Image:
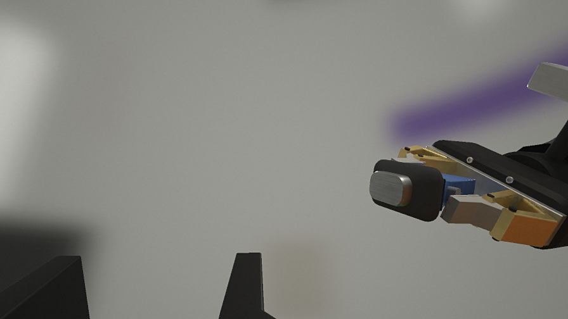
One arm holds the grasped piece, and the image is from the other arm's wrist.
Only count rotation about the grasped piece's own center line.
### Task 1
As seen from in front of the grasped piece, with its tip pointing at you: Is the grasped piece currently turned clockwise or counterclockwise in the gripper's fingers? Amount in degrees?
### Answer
Counterclockwise, 19 degrees

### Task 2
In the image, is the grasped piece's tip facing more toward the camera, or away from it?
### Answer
Toward

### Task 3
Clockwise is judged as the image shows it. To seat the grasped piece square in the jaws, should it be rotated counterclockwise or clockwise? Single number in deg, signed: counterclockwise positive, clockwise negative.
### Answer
-19

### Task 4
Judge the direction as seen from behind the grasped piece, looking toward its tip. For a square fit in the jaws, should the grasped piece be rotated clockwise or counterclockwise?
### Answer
Counterclockwise

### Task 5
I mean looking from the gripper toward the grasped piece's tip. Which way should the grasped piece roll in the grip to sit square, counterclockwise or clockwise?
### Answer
Counterclockwise
